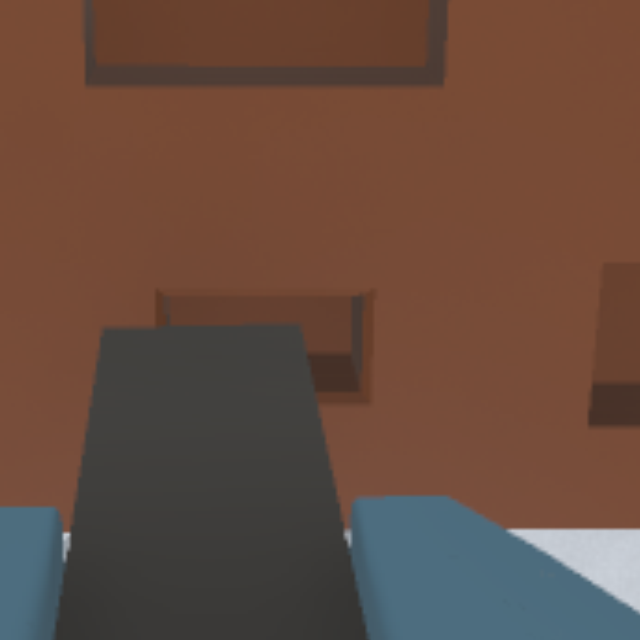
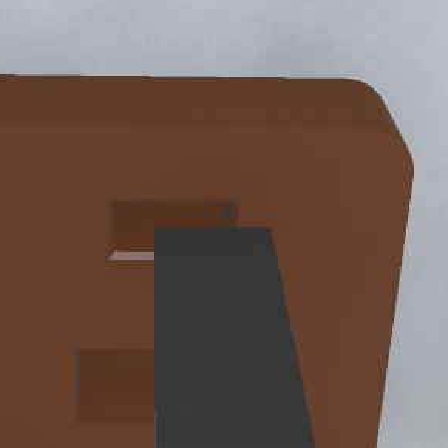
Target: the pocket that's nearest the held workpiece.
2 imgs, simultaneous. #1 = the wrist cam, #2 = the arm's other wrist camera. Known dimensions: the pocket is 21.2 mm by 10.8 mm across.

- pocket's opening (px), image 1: (264, 347)
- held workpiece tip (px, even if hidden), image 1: (202, 369)
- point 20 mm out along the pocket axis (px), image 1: (271, 406)
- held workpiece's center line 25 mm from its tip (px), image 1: (205, 455)
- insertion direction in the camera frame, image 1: [-0.04, -0.43, 0.90]
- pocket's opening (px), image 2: (172, 230)
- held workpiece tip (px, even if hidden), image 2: (211, 247)
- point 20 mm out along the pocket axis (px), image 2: (176, 299)
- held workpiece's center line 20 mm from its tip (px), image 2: (218, 320)
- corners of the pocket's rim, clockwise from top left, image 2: (114, 204), (232, 205), (229, 255), (114, 254)
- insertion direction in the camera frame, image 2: [-0.01, -0.38, 0.93]
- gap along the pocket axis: 6.1 mm
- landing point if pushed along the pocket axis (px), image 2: (209, 228)
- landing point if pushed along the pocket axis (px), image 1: (203, 351)
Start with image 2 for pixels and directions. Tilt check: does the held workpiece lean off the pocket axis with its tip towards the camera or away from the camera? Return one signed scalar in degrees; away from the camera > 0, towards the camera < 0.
1
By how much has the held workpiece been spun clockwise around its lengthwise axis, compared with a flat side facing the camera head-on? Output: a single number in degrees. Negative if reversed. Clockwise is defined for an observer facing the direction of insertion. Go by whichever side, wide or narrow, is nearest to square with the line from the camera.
6
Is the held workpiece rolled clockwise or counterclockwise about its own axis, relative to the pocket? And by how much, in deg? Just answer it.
1° counterclockwise
